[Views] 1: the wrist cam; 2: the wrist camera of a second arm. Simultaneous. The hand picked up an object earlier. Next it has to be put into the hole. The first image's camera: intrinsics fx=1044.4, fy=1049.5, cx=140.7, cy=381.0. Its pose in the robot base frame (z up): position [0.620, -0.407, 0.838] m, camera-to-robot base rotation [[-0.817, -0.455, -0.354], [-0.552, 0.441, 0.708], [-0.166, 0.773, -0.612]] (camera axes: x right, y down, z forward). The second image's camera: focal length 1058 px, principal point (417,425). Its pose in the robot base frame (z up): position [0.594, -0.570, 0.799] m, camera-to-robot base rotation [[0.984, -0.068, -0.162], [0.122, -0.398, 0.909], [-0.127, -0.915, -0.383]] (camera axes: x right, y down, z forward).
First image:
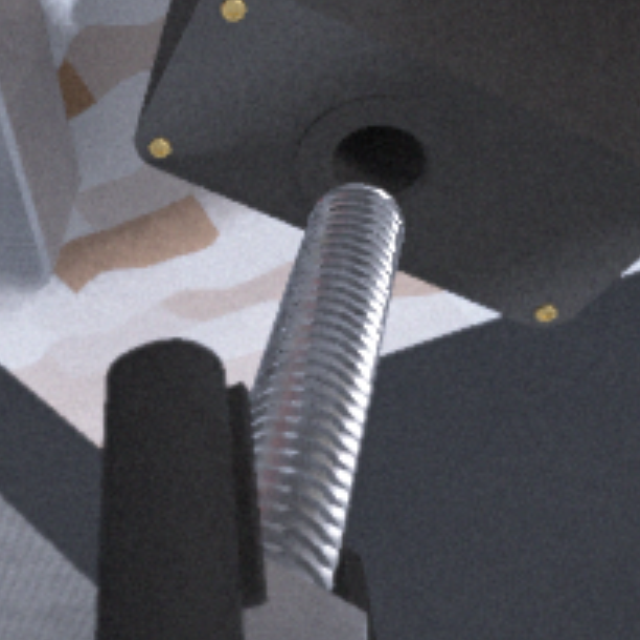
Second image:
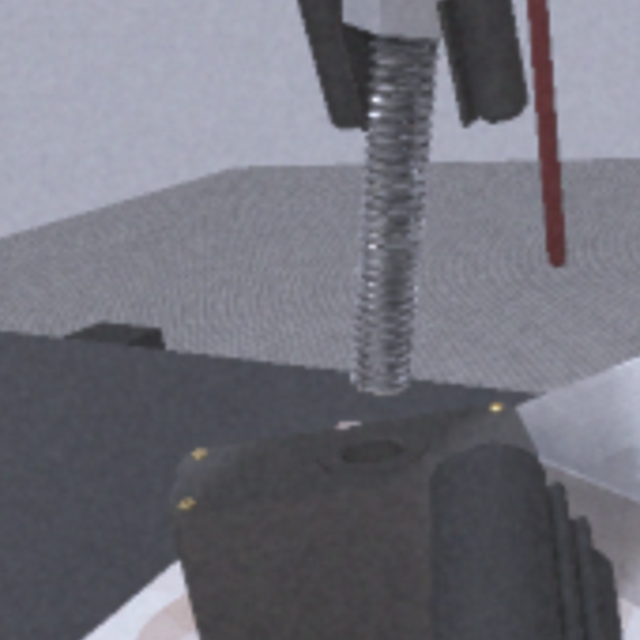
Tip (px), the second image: (379,382)
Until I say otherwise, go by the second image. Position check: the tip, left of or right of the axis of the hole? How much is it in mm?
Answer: Right, 4.6 mm
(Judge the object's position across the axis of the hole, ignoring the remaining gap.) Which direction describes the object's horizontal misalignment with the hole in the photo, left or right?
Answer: Right
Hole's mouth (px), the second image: (372,448)
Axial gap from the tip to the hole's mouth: 19.4 mm
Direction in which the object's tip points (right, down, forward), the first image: [0.29, -0.60, 0.75]
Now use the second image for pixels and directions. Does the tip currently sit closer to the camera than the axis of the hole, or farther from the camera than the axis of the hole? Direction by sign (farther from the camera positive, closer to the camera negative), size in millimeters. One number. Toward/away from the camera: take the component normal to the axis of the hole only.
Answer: -2.0
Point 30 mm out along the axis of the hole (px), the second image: (356,344)
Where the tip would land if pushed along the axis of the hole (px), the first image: (361,149)
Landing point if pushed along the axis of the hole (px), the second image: (389,449)
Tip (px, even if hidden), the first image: (357,223)
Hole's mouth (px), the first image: (377,167)
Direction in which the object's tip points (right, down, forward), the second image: [-0.09, 0.86, 0.50]
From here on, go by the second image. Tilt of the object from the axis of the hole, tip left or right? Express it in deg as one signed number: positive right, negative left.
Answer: -11
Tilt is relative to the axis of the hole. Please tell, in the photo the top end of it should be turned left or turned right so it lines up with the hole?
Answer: left
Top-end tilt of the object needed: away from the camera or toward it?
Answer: The top end needs tilting 9° away from the camera.
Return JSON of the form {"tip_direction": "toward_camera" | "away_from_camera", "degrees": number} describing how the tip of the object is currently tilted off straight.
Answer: {"tip_direction": "away_from_camera", "degrees": 9}
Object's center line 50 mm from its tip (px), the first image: (307,406)
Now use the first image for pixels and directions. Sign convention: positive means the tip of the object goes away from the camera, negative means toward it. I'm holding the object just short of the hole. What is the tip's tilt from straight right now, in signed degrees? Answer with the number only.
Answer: 13
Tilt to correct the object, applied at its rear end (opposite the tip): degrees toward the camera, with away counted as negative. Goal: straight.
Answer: -13°
